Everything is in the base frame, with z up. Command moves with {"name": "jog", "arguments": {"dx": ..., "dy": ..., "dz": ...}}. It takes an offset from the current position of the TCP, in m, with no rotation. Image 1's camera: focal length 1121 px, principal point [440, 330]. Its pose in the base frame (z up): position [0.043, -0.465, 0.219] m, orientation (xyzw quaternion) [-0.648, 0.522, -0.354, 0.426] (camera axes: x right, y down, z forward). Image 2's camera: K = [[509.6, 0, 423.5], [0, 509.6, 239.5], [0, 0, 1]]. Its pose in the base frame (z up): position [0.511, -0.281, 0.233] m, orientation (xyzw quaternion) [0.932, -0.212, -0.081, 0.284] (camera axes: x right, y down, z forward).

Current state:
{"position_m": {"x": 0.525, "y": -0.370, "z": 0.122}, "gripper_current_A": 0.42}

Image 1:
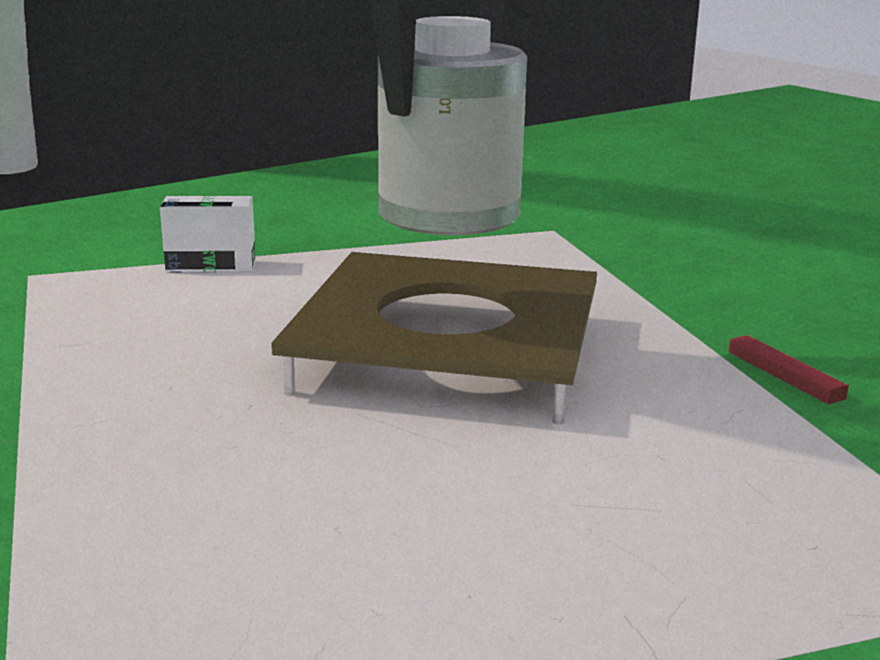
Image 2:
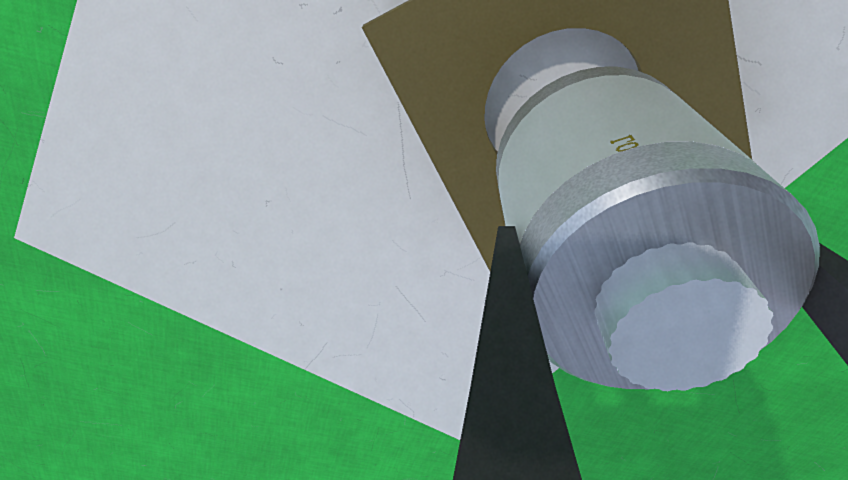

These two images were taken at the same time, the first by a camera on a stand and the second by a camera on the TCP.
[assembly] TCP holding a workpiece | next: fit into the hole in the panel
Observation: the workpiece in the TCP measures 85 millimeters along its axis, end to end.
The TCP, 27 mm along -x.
{"name": "jog", "arguments": {"dx": -0.027, "dy": 0.000, "dz": 0.000}}
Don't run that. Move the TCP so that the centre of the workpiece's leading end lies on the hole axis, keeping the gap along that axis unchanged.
{"name": "jog", "arguments": {"dx": 0.000, "dy": 0.000, "dz": 0.000}}
